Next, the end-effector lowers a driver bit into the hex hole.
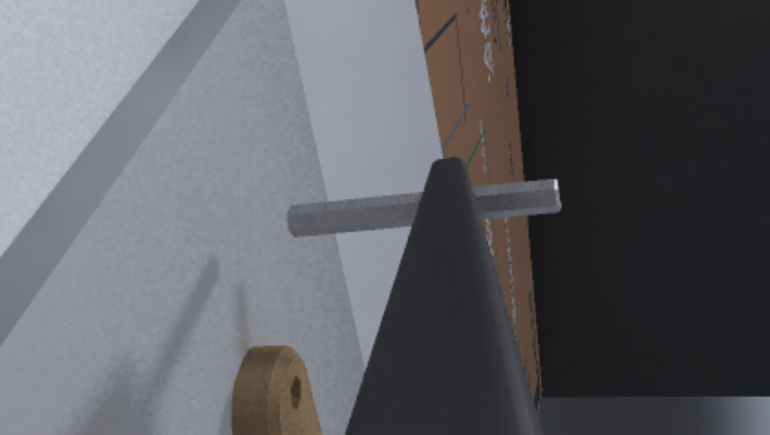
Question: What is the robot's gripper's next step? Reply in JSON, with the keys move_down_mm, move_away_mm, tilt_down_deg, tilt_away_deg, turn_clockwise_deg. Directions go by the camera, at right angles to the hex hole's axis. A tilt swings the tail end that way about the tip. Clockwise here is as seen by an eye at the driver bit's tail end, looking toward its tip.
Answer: {"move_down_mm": 29.4, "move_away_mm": 10.2, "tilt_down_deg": 4, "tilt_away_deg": -1, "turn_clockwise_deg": 2}
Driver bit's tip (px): x=290, y=221
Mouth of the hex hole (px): x=296, y=392
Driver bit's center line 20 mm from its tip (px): x=403, y=210
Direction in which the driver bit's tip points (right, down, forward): [-0.98, 0.12, 0.15]
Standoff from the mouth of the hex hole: 2.2 mm
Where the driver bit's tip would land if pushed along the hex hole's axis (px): x=278, y=221
